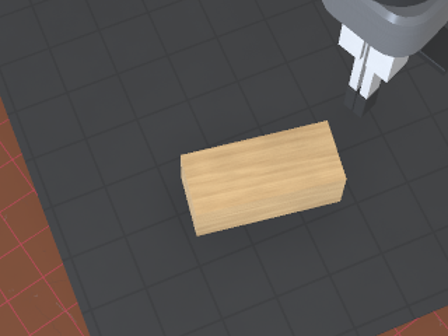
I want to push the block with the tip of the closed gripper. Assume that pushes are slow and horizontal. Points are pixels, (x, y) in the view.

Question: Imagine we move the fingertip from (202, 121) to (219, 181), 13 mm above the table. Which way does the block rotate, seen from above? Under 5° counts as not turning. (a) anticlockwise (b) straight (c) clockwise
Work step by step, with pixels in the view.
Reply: In the view, it goes mostly down.
The center of mass is at (261, 178).
The push's line passes left of the center of mass.
Pushing down, left of the center of mass, turns it counterclockwise.
Answer: a
